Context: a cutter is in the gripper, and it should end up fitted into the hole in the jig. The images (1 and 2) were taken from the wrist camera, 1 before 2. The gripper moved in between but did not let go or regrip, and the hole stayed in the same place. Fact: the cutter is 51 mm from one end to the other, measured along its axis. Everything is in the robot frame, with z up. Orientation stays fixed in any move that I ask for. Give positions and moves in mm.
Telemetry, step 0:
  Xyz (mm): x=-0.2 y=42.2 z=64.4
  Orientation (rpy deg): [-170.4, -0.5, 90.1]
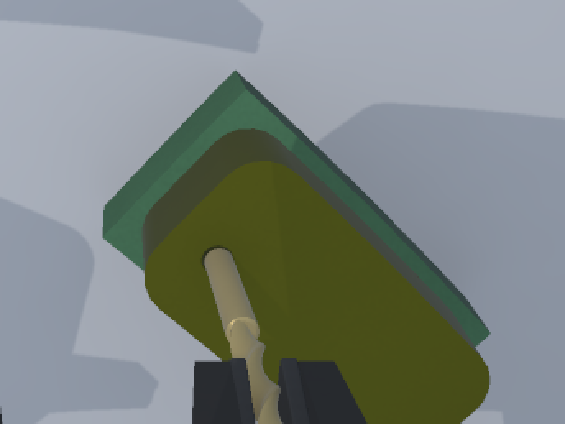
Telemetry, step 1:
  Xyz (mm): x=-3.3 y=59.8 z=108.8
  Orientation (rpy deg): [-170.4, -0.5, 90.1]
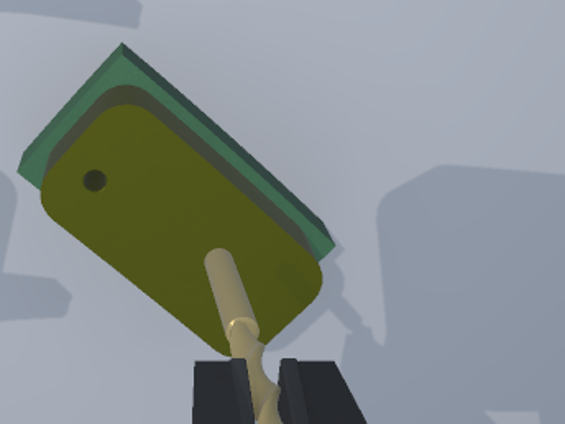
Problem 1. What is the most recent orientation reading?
[-170.4, -0.5, 90.1]

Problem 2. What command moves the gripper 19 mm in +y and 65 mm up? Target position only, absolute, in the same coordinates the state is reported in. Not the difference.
x=-3.3 y=78.8 z=173.8
